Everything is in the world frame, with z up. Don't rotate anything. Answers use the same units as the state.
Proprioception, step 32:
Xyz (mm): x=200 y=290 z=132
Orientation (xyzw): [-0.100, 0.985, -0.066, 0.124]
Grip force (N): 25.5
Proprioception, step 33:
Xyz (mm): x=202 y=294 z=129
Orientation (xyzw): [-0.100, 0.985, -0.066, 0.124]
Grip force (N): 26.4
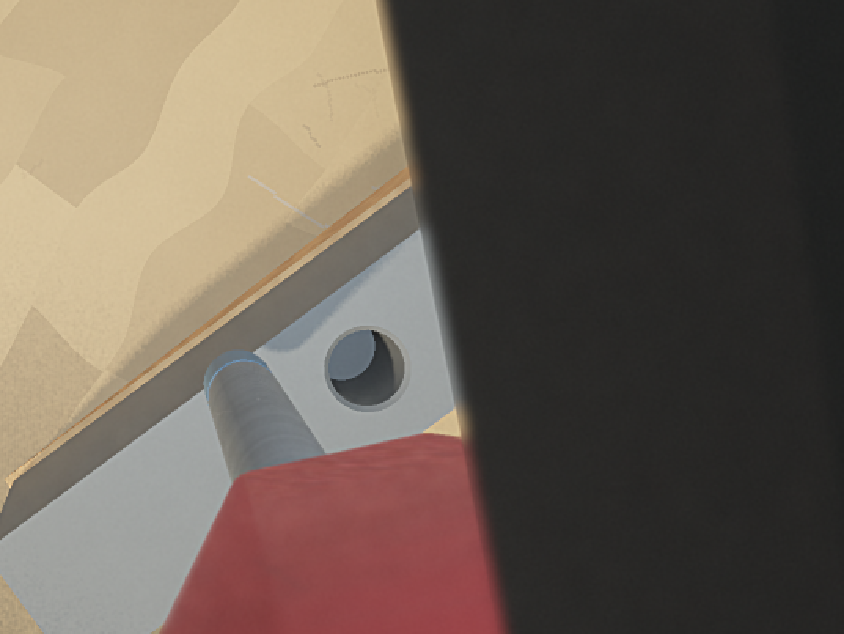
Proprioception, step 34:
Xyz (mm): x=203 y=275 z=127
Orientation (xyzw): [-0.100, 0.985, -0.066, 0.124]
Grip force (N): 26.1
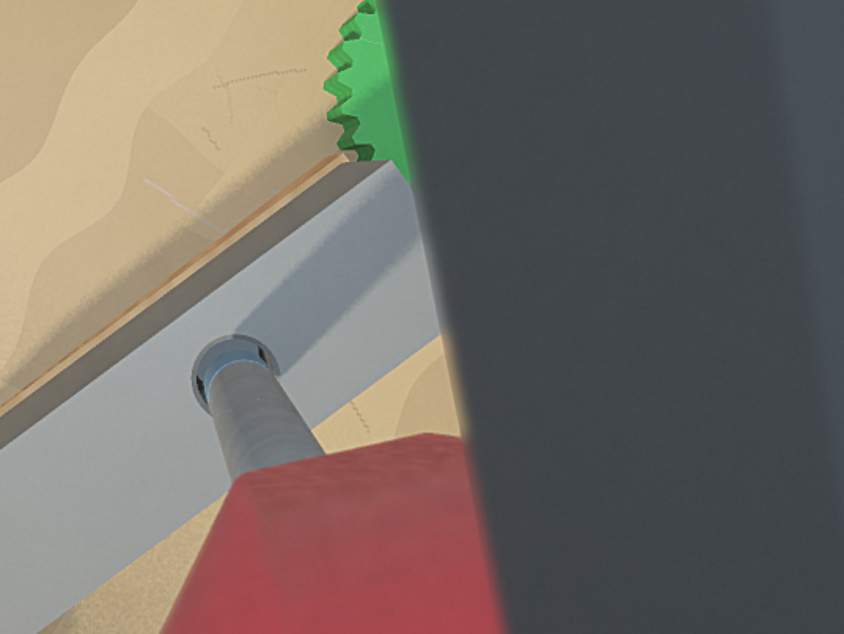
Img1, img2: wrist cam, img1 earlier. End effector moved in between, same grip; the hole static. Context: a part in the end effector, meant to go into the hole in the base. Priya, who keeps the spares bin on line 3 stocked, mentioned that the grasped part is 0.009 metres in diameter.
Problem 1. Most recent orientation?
[-0.100, 0.985, -0.066, 0.124]
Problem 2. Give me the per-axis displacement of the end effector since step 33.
x=1 y=-19 z=-2
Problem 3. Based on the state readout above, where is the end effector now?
x=203 y=275 z=127
